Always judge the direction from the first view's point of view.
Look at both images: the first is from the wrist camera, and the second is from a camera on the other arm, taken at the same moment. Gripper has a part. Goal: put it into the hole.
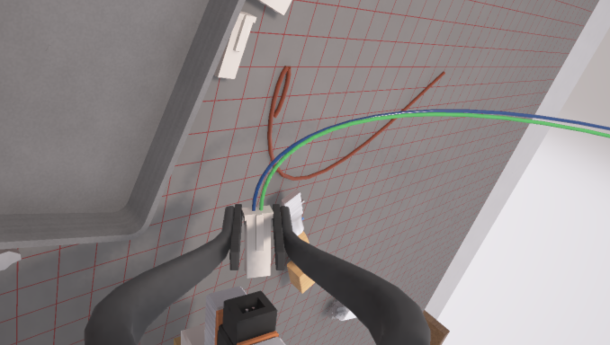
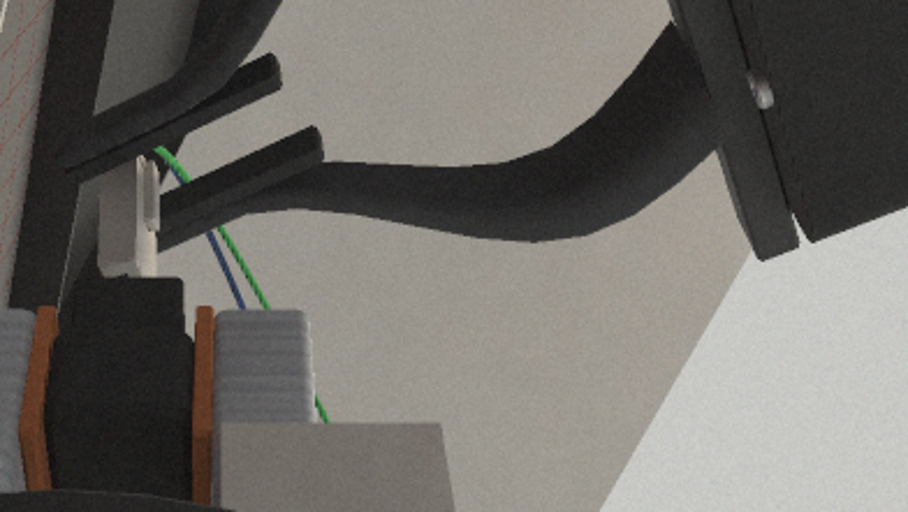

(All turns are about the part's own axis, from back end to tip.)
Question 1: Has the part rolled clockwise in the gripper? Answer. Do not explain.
No

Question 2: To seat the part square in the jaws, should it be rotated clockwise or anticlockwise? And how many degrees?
12° clockwise

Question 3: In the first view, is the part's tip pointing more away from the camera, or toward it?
Away
